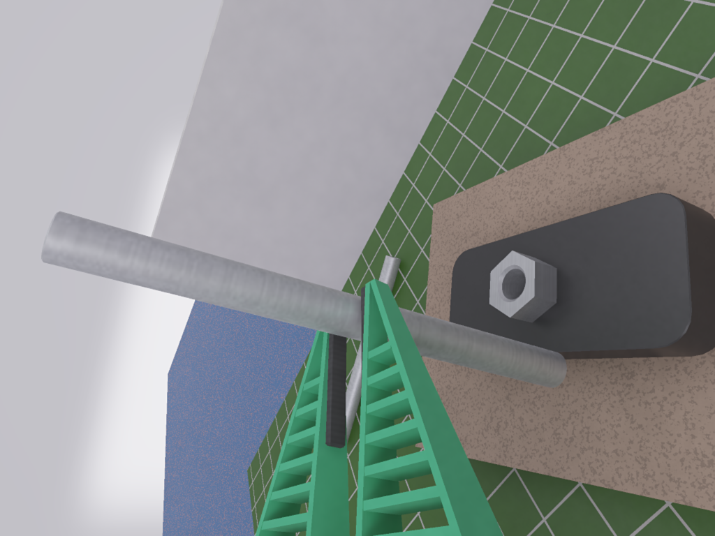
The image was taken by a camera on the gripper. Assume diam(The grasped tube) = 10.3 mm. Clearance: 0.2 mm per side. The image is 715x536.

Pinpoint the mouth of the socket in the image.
(511, 283)
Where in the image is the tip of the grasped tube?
(552, 369)
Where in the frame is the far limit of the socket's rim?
(500, 281)
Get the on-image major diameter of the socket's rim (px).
32 px
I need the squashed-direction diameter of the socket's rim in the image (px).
23 px
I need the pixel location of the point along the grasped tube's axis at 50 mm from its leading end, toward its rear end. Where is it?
(404, 330)
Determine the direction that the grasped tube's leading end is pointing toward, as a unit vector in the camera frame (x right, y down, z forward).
[0.89, 0.27, 0.38]
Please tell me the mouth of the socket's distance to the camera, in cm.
17.9 cm
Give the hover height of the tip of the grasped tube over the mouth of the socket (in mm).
1.5 mm
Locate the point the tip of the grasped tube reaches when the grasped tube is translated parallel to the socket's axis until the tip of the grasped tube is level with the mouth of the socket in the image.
(556, 370)
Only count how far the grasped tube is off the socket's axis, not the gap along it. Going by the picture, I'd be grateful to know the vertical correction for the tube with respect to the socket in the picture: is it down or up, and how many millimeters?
Up, 23.0 mm
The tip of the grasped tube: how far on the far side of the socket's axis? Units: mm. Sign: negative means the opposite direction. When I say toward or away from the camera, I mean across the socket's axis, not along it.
-25.2
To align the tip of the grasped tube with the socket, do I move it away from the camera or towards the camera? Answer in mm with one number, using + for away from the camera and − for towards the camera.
25.2
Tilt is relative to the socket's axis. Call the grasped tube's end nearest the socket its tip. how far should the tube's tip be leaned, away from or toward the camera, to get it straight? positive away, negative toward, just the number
+4°
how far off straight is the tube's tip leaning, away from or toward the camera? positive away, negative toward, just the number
-4°
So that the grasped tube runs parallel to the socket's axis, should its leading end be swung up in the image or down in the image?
up
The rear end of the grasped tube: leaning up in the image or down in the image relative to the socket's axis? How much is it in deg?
up, 3°
